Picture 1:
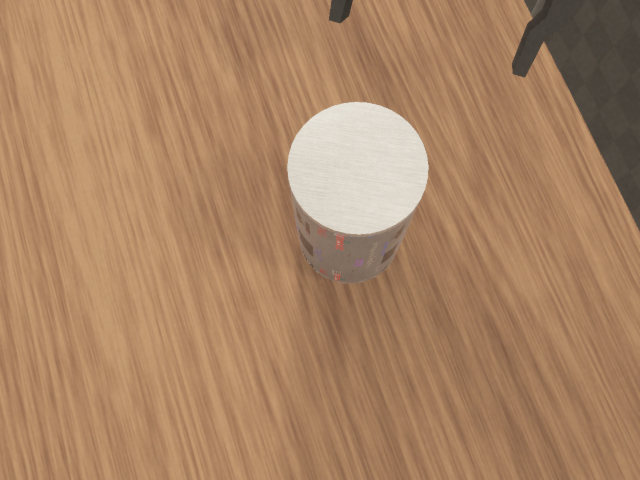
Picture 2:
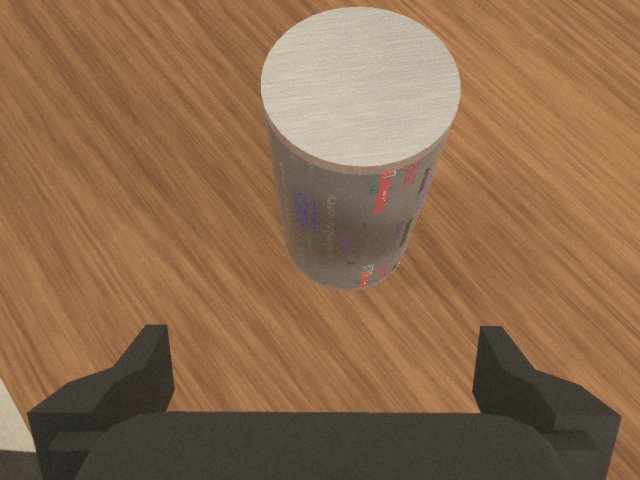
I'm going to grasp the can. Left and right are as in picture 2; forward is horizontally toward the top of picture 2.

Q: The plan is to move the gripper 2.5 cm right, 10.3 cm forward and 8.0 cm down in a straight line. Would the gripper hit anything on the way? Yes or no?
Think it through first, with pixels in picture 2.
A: Path of the gripper's tip: [323, 359] to [371, 189]
Height above the table: 9.9 cm to 1.9 cm
After 9.7 cm, the body of the gripper hits the can at [355, 211].
Answer: Yes
